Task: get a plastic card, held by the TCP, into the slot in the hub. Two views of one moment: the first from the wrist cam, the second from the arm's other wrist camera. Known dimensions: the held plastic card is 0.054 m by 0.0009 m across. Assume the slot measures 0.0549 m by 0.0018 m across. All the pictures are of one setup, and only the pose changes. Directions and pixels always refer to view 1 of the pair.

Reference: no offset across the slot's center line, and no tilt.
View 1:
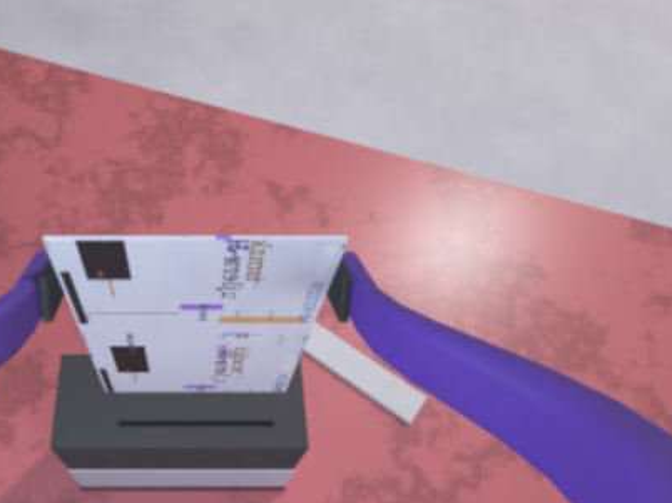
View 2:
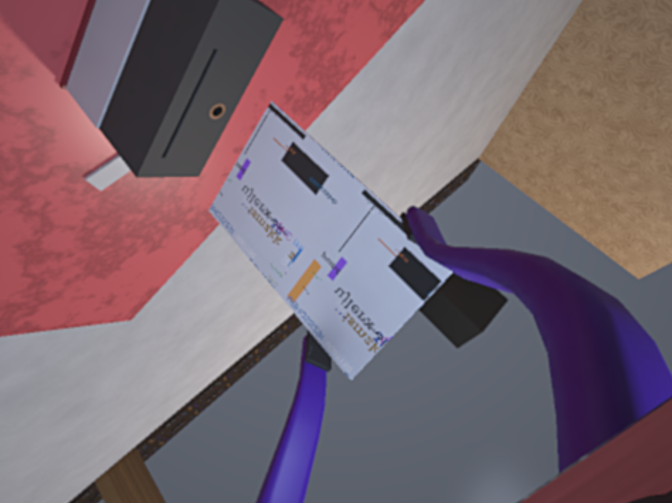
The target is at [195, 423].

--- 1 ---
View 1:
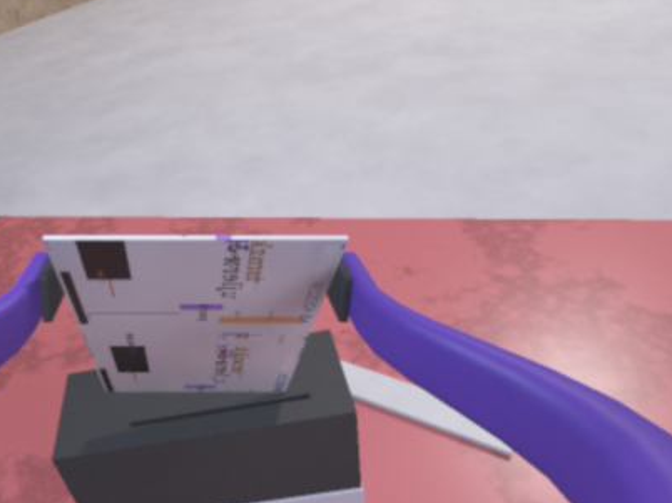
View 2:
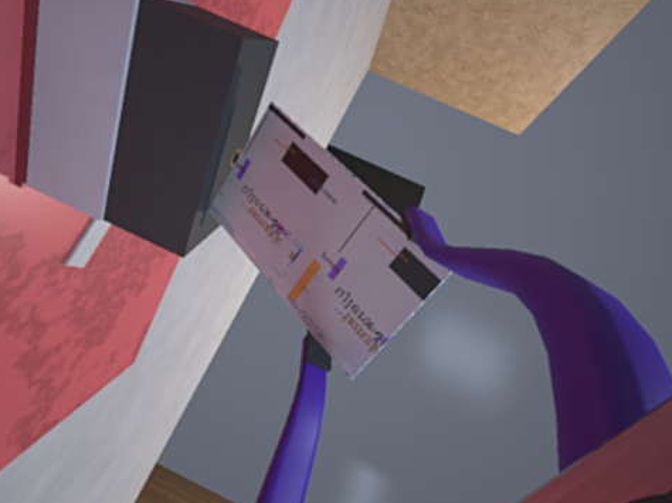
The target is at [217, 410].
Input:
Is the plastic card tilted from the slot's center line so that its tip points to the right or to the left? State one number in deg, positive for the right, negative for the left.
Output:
-5.6

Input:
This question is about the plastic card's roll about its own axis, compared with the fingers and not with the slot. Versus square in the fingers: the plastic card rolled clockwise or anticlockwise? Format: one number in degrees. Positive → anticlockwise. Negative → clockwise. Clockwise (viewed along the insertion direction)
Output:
0.0

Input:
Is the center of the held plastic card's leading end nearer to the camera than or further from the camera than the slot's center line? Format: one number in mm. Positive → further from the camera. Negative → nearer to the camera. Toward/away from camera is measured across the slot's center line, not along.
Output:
+4.9

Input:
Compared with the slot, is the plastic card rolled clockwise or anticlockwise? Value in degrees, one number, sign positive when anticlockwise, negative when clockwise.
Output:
-4.5

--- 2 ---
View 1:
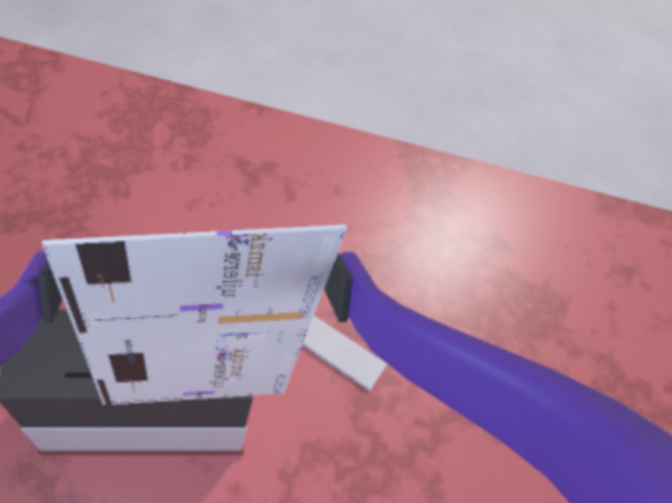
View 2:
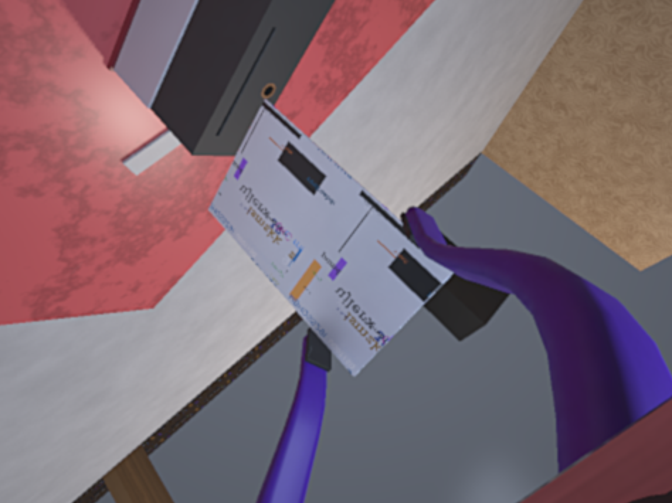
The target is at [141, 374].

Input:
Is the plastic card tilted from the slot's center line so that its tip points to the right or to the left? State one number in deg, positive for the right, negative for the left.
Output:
-0.5

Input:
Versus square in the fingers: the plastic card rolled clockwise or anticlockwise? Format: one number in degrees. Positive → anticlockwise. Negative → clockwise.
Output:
+3.9

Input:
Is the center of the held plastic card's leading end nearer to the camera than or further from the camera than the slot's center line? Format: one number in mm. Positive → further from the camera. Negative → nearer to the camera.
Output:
-20.3

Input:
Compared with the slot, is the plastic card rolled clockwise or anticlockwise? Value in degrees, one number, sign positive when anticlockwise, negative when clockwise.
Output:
+3.9

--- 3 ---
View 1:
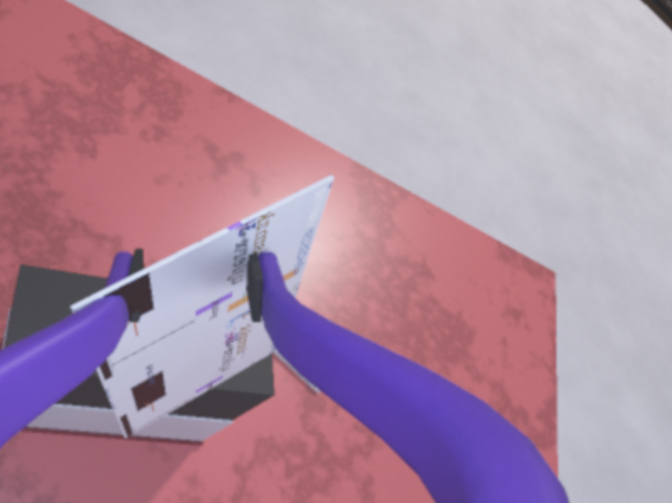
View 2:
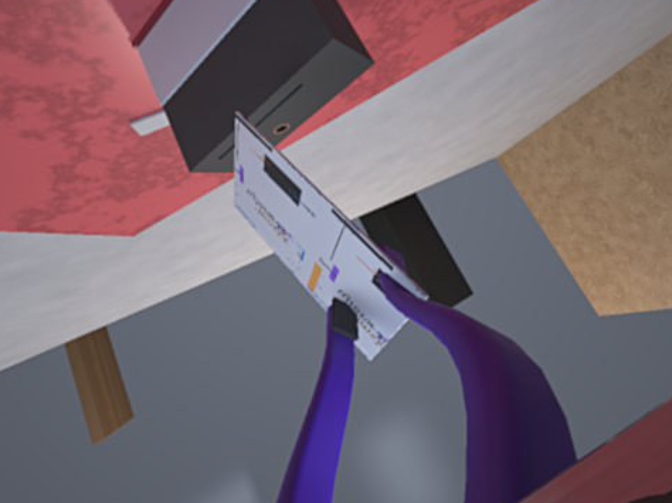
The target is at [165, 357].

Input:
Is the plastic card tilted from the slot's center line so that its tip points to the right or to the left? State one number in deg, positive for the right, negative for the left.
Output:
+19.6

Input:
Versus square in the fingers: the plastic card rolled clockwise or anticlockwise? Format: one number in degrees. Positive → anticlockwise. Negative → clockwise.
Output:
+30.7

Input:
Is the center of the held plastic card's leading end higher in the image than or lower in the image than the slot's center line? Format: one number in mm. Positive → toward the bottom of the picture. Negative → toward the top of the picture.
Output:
+14.7

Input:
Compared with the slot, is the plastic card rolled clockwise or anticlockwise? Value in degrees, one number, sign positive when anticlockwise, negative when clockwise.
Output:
+30.7
